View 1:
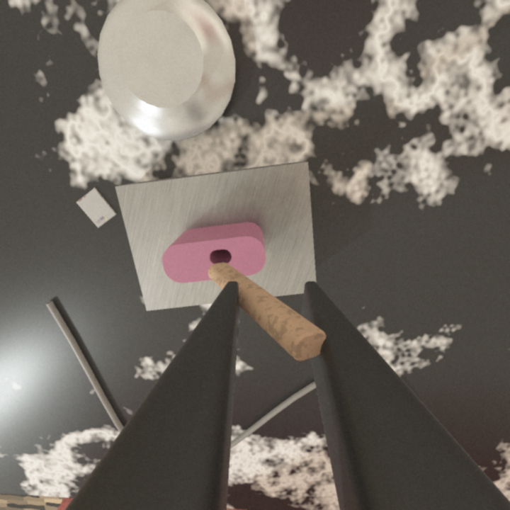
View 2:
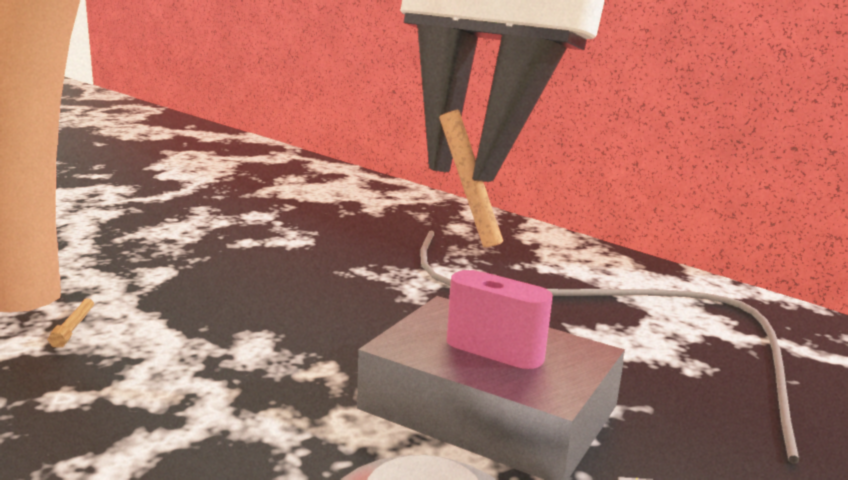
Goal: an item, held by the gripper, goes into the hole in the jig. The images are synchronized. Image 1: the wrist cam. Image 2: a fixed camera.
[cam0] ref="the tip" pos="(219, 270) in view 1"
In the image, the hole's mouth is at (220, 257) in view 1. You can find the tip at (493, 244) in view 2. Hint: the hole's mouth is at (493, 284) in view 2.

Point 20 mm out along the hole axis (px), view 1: (216, 269)
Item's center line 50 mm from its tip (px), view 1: (266, 309)
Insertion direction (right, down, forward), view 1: [0.00, -0.30, 0.95]
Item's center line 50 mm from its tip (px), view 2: (464, 159)
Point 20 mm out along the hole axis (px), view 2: (496, 251)
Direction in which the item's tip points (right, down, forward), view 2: [0.32, 0.94, 0.10]
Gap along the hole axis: 23.5 mm
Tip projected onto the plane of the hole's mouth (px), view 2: (489, 283)
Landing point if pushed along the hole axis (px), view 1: (223, 256)
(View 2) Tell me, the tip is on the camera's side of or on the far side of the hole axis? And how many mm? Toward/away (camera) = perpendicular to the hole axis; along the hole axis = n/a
Far side, 0.6 mm
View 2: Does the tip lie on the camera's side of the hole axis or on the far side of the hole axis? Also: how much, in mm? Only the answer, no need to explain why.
Far side, 0.6 mm
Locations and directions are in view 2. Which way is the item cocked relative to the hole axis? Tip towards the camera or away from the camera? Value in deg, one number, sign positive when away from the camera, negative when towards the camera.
-12
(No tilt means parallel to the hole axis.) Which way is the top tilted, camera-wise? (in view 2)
Away from the camera.
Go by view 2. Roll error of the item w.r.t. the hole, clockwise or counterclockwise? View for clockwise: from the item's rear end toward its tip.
Clockwise
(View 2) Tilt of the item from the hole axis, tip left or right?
Right
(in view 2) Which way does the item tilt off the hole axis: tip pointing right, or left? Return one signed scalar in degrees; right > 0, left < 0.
+23
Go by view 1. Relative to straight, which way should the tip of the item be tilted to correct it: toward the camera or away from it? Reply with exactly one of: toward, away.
toward
